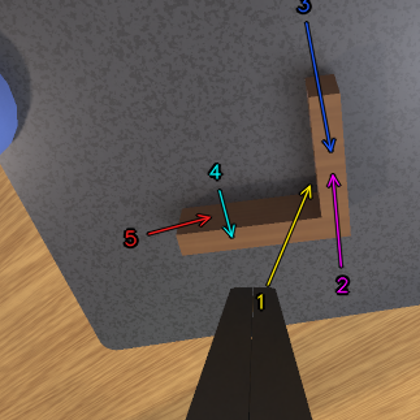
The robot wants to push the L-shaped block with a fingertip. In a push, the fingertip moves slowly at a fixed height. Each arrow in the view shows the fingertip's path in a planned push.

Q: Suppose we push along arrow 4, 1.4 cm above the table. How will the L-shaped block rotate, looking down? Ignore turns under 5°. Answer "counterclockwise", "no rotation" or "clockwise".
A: counterclockwise
